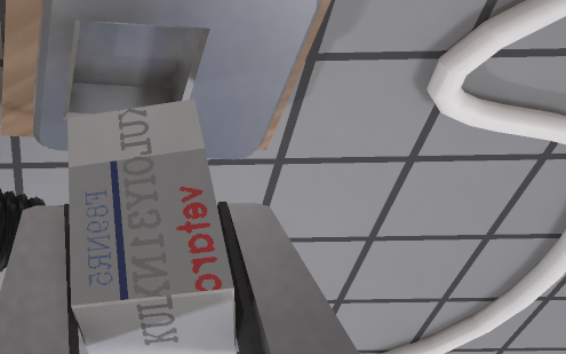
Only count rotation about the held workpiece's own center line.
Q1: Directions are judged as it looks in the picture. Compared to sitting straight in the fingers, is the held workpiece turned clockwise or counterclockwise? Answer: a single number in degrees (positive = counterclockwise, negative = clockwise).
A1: 11
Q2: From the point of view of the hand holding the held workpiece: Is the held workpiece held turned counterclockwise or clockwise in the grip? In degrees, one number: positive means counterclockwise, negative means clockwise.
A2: 11
